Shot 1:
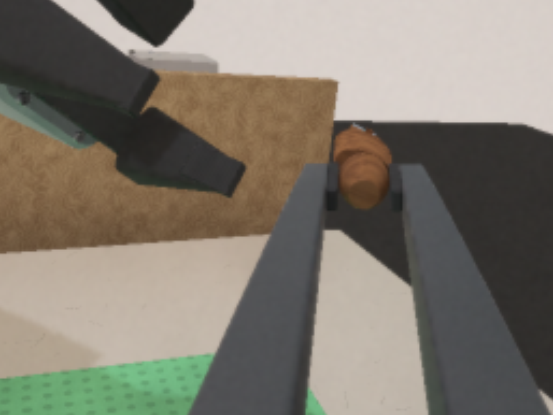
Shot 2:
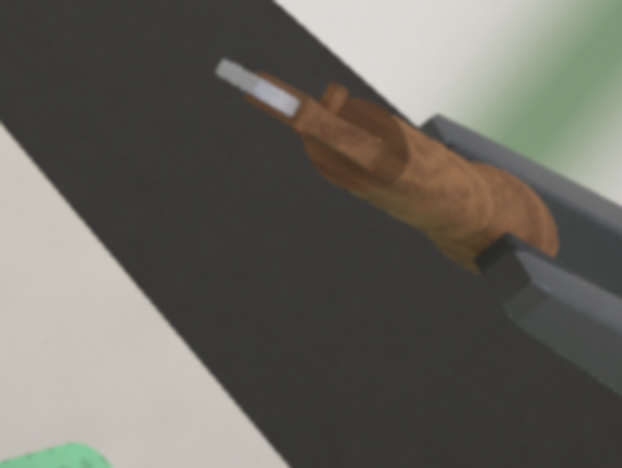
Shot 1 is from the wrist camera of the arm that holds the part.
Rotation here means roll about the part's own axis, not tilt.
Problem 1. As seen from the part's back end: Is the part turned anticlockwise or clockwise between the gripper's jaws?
clockwise

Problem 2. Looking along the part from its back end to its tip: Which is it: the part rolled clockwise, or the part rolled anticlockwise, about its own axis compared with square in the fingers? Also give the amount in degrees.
clockwise, 25 degrees

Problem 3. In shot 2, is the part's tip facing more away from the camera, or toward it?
toward

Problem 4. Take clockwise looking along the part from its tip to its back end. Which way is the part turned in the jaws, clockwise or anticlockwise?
anticlockwise

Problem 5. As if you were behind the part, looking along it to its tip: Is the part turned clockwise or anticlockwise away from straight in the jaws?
clockwise
